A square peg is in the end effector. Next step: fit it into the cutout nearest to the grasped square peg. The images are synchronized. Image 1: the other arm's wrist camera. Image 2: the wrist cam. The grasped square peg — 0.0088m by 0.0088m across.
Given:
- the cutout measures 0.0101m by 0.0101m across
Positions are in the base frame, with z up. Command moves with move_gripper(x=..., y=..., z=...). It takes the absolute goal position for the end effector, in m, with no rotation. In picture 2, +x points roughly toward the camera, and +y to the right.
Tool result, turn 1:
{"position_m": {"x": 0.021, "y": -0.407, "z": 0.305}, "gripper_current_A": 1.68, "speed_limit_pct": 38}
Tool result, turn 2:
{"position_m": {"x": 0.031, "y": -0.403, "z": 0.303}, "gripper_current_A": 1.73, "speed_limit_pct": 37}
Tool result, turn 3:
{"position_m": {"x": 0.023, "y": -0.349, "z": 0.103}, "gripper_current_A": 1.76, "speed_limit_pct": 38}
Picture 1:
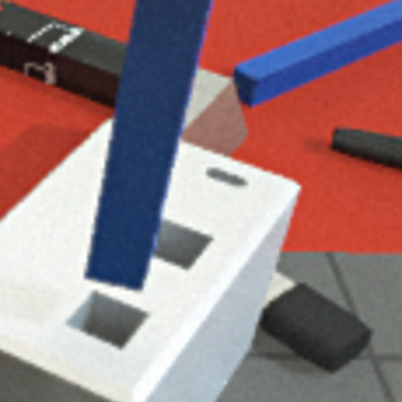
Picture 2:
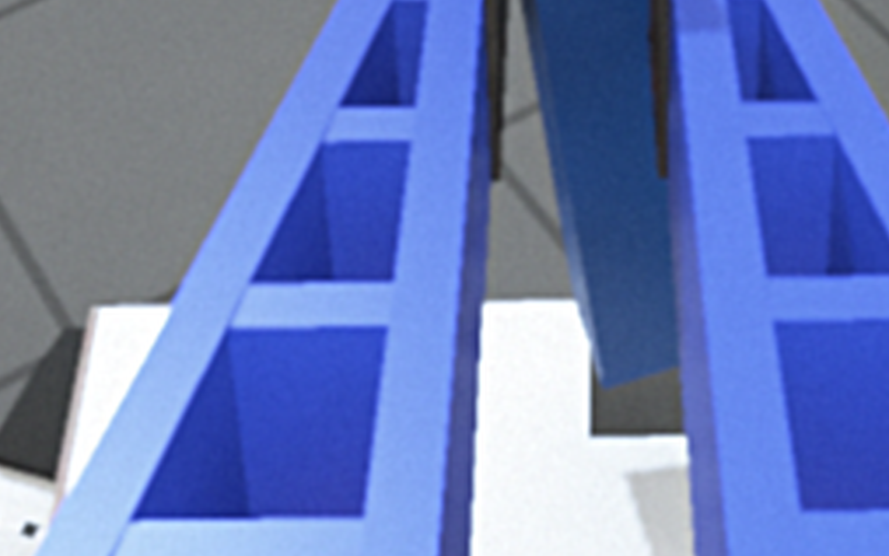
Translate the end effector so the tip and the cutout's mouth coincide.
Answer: move_gripper(x=0.023, y=-0.348, z=0.094)
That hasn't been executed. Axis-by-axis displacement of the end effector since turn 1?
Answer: {"x": 0.002, "y": 0.058, "z": -0.202}
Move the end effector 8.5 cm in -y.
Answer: move_gripper(x=0.023, y=-0.434, z=0.103)
